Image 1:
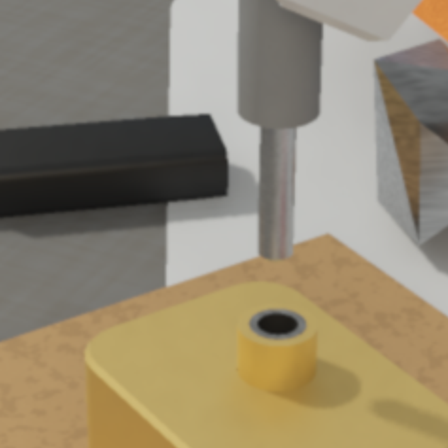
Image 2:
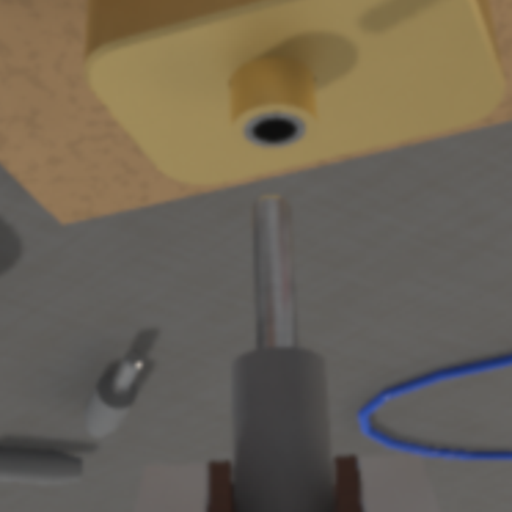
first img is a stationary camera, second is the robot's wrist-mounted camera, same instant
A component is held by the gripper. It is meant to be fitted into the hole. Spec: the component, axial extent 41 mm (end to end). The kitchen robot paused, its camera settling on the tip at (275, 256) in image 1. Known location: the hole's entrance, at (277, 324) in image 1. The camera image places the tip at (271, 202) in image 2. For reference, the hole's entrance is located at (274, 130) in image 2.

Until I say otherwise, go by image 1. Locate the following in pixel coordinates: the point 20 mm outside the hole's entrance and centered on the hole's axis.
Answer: (281, 169)
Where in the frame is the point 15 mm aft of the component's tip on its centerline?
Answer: (277, 135)
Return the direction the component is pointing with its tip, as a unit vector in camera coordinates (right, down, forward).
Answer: [-0.04, 0.86, 0.51]
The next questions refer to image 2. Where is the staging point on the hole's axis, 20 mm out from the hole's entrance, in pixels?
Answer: (284, 301)
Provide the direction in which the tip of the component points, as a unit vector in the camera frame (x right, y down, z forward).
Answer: [-0.04, -0.80, 0.60]
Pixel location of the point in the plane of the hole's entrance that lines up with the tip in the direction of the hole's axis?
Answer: (267, 131)
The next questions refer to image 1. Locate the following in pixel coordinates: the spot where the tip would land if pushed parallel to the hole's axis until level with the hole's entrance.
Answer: (273, 321)
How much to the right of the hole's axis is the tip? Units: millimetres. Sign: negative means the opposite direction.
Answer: -0.5
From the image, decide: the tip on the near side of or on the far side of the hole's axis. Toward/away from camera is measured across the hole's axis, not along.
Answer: Far side
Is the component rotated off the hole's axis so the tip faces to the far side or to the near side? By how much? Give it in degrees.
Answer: 1° to the near side
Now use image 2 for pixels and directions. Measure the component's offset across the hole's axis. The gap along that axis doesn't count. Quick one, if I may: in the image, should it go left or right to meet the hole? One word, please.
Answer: right
